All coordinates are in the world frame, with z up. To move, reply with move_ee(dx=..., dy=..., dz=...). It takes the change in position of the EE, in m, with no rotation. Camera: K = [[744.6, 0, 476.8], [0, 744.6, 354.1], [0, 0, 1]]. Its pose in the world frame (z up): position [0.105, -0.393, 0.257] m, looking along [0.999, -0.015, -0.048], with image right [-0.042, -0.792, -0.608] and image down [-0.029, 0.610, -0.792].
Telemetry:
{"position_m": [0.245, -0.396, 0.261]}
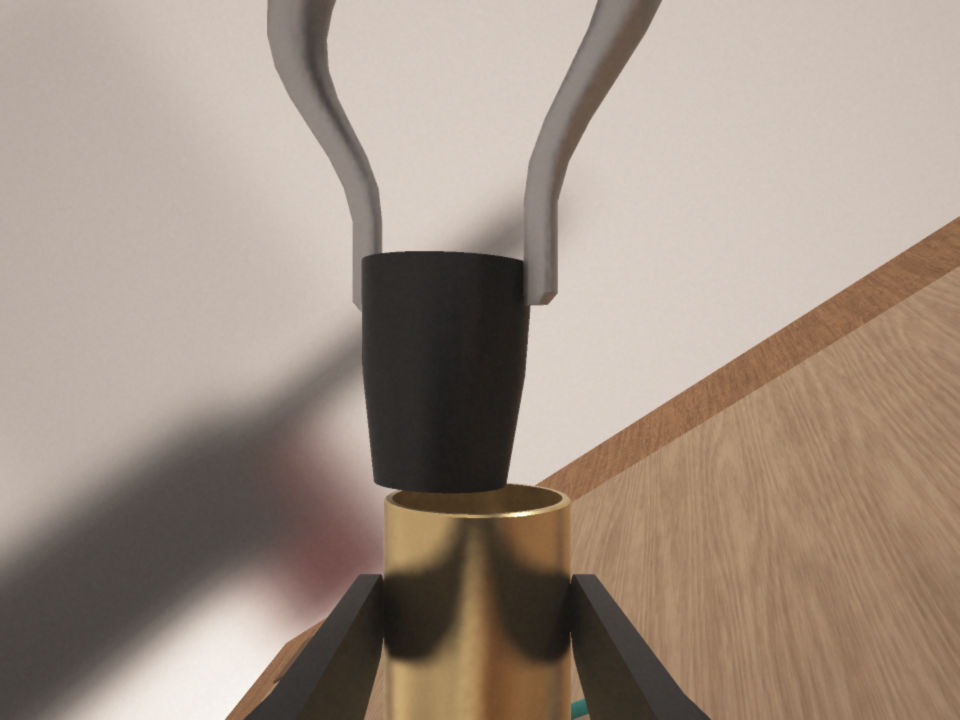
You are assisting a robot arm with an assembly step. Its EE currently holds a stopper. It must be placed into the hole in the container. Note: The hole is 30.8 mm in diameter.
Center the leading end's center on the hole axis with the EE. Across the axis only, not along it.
move_ee(dx=-0.004, dy=-0.005, dz=-0.004)
